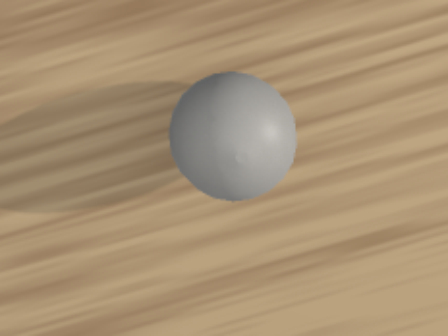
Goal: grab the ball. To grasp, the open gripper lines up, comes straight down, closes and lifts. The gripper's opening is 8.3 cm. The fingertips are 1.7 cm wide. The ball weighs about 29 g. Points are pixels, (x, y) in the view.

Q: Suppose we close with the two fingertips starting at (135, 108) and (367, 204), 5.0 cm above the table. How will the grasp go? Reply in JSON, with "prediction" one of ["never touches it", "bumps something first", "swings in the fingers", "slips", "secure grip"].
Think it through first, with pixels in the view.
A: Way in: clear.
Between the pads: nothing. They close 0.5 cm short of it.
Answer: {"prediction": "never touches it"}
